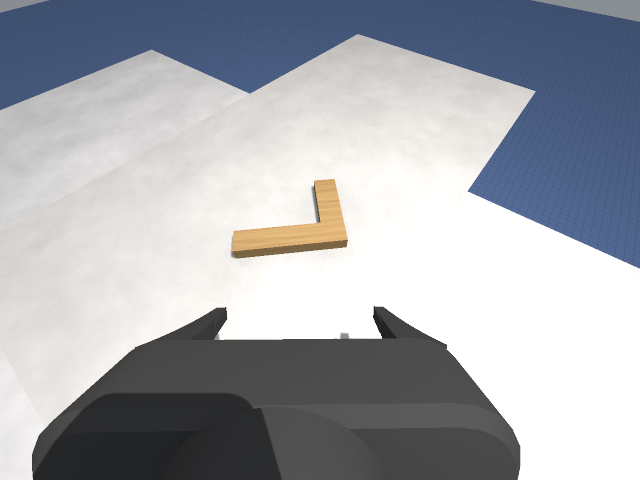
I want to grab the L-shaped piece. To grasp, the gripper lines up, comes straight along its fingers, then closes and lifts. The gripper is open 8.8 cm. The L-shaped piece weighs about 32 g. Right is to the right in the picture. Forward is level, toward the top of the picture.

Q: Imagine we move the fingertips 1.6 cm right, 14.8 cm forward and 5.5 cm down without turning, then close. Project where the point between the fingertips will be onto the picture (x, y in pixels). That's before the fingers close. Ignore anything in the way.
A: (323, 193)

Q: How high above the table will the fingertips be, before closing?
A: 1.3 cm

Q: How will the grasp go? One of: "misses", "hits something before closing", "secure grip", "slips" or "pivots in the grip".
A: secure grip

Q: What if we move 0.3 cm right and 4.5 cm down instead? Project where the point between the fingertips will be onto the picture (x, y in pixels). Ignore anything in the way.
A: (308, 332)

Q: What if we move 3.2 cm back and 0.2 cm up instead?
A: (297, 370)
